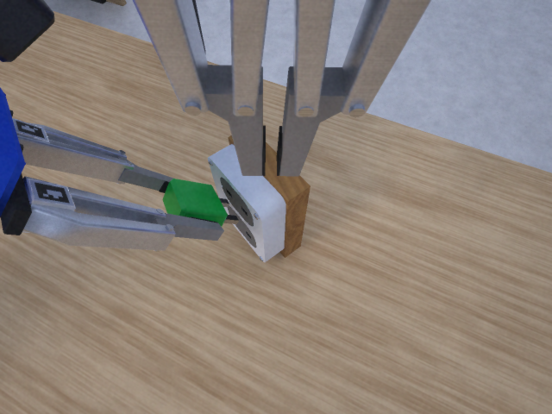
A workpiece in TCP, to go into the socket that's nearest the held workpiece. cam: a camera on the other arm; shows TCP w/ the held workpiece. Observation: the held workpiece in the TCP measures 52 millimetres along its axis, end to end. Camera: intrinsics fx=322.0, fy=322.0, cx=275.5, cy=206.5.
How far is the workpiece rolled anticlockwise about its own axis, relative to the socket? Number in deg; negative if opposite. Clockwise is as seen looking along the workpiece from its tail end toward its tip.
10
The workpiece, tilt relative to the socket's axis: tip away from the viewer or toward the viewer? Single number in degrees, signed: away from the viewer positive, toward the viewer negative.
27
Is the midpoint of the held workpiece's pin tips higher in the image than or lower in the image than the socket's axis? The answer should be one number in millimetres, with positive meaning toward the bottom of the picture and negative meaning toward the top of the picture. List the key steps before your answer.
Tip at (232, 211), socket at (236, 202)
Gap along the axis ≈ 6.2 mm
Pushed straight in, it lands at (238, 207)
Its miss has a component of 5.4 px toward the bottom of the picture
Scale that way ≈ 1.21 px/mm
Offset = 5.4 / 1.21 = 4.5 mm
Answer: 4.5
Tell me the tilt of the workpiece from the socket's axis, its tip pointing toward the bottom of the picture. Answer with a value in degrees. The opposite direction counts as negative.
33
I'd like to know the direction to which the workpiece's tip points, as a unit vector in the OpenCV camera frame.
[0.77, 0.11, 0.63]
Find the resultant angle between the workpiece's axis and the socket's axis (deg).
42°
